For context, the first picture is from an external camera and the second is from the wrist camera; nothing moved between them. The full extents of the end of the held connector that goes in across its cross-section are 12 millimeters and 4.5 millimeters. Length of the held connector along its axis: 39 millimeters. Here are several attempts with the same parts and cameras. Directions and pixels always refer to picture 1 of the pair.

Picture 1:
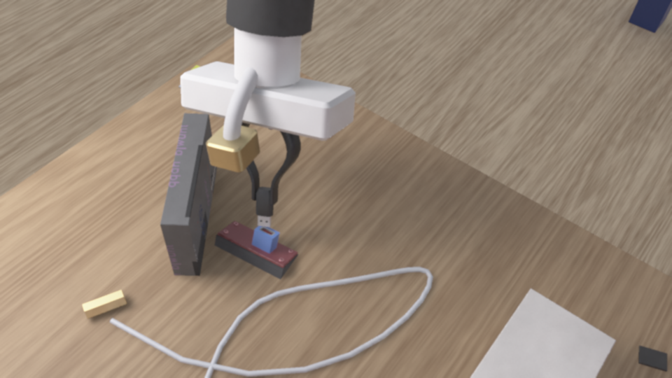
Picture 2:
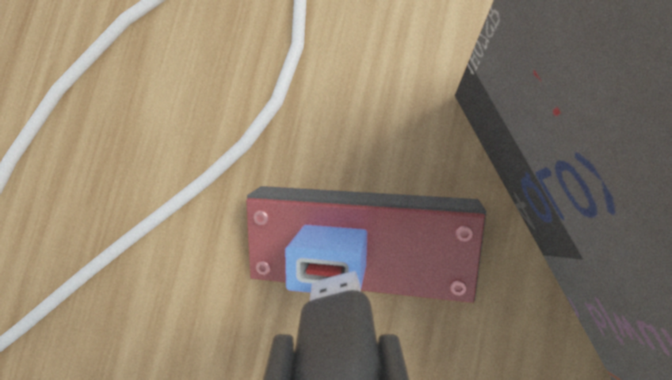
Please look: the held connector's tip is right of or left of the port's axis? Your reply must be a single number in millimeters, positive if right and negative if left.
-4
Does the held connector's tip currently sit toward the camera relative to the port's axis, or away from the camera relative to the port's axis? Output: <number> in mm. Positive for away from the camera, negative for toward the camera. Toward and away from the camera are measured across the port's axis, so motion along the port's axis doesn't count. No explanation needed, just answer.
3
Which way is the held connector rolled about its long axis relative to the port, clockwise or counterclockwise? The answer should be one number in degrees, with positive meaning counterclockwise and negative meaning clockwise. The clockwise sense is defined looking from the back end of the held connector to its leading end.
17
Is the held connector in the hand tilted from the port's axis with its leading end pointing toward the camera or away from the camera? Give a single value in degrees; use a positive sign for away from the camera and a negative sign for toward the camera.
-5
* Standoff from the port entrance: 4 mm

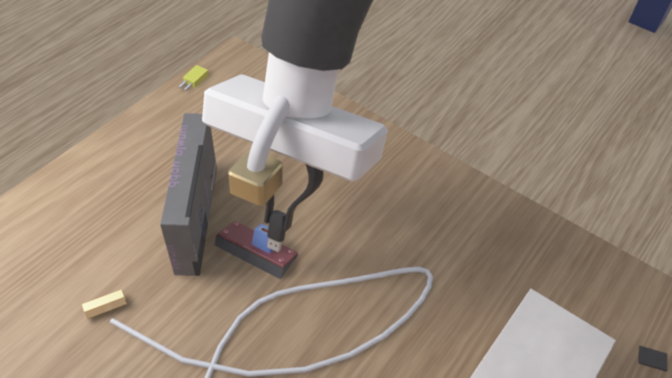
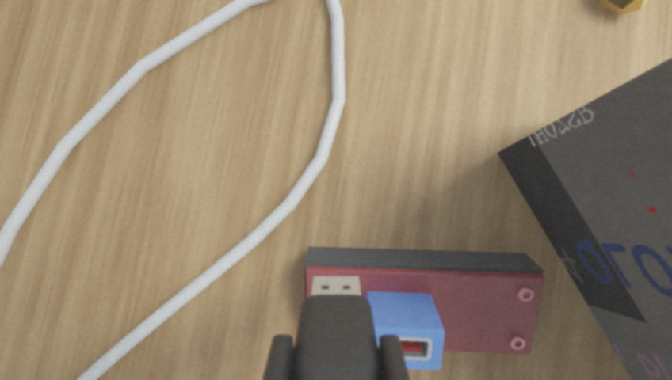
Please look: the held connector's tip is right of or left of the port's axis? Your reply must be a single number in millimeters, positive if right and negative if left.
9
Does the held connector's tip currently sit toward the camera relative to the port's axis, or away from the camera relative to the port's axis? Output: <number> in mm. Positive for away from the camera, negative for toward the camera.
-26
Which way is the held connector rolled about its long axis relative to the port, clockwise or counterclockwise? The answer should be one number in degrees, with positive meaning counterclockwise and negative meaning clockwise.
0
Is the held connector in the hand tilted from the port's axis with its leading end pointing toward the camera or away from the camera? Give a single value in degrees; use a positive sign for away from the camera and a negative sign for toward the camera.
-1
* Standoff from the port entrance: 0 mm

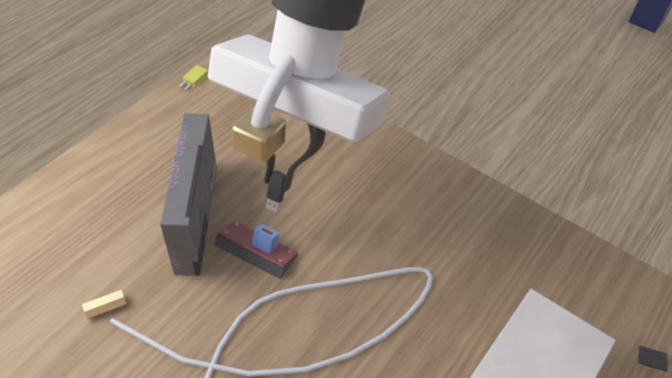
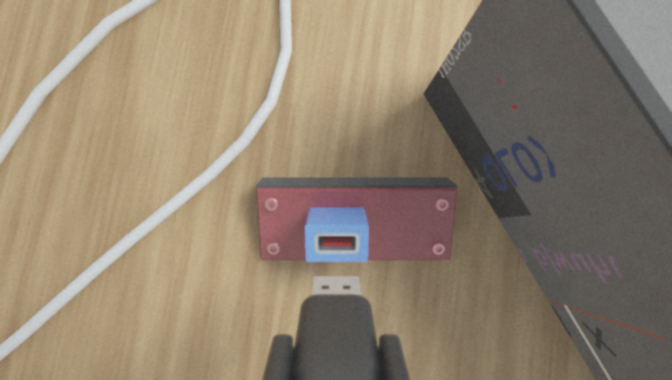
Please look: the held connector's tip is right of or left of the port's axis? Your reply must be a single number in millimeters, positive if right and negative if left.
0
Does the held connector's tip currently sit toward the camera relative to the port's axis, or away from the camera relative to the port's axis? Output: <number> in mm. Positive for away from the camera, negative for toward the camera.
0
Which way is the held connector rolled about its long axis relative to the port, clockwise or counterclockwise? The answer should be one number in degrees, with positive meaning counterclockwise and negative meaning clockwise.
0
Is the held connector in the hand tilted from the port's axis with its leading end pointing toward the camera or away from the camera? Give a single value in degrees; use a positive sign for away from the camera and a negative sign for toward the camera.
0
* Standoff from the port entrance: 25 mm

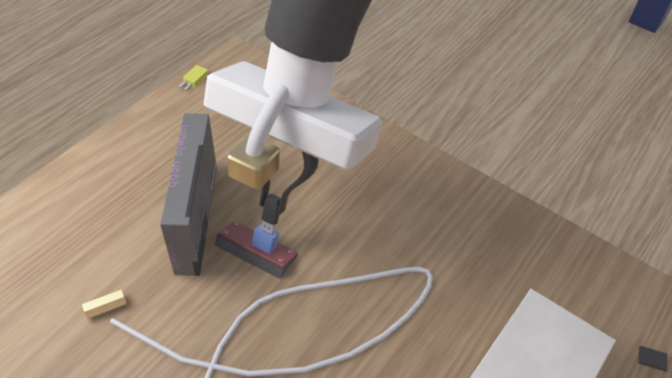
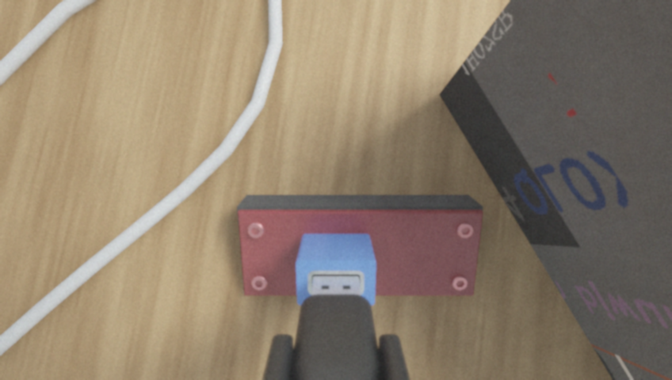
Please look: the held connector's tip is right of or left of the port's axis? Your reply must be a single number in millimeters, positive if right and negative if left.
0
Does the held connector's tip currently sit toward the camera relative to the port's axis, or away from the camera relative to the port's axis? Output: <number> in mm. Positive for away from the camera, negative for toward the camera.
0
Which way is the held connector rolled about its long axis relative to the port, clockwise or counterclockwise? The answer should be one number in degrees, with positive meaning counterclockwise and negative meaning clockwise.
0
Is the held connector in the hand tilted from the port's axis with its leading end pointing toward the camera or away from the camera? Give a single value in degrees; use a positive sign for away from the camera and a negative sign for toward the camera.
0
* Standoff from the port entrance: 0 mm

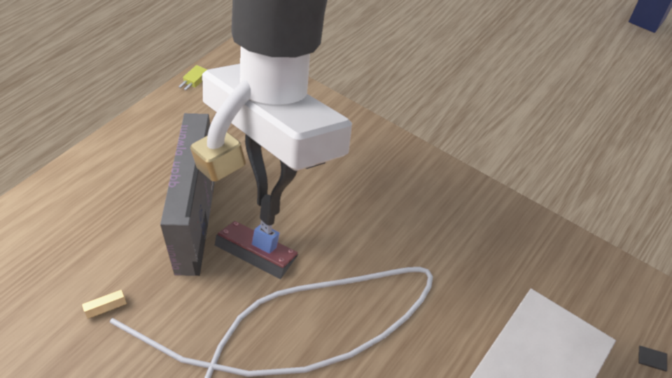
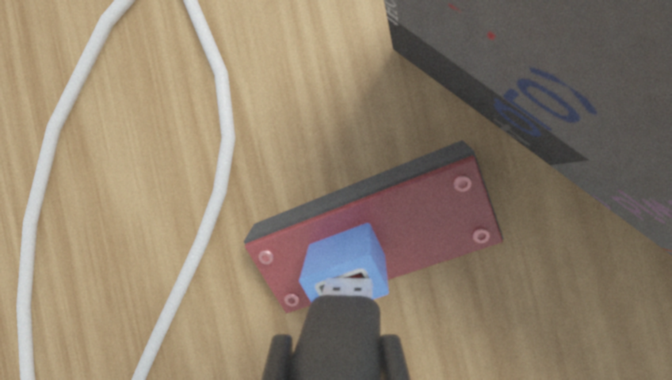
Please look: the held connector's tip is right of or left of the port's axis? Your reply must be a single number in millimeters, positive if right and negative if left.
-2
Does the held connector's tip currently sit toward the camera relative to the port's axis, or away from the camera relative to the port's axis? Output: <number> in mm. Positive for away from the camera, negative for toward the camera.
1
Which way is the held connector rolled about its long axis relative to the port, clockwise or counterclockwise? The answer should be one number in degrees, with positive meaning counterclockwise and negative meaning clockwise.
-21
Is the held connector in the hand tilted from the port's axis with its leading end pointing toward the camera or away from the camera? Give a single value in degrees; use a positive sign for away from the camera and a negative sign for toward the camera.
7
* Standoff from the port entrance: 1 mm
